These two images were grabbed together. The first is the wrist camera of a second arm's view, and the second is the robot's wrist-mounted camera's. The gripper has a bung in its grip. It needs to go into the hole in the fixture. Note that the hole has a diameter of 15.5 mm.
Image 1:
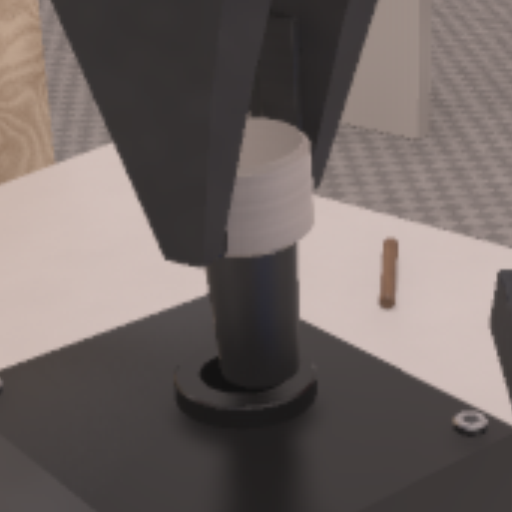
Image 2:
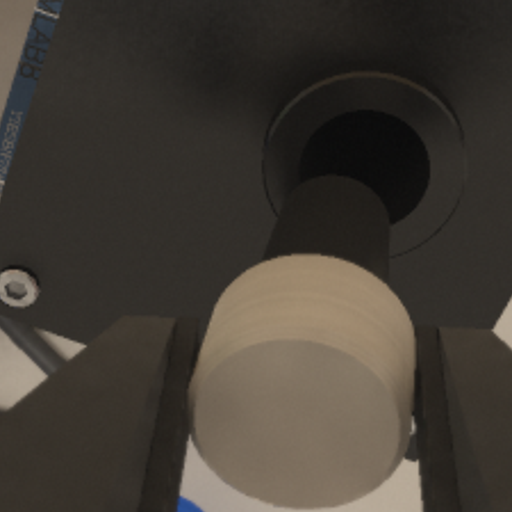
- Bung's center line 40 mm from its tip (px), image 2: [296, 426]
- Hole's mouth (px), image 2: [364, 172]

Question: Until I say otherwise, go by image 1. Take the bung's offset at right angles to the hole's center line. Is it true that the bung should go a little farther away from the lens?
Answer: Yes

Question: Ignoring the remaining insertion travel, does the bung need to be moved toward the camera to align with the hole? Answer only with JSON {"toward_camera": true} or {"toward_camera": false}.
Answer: {"toward_camera": false}
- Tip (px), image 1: [260, 365]

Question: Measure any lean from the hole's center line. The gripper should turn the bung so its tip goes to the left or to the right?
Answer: So the tip goes to the left.

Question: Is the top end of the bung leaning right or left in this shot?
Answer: Left.
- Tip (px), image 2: [334, 226]

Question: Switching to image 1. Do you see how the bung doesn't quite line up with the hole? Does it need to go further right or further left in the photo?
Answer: It needs to go further left.
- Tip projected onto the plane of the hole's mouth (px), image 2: [334, 211]
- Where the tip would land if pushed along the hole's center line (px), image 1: [261, 387]

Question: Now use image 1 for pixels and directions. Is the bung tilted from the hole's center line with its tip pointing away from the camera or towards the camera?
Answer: Away
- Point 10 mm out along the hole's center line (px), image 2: [366, 209]
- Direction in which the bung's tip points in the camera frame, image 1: [0.09, 0.87, 0.48]
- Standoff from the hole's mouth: 4.1 mm
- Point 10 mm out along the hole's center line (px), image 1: [242, 319]
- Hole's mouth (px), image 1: [244, 371]
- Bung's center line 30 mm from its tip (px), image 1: [245, 202]
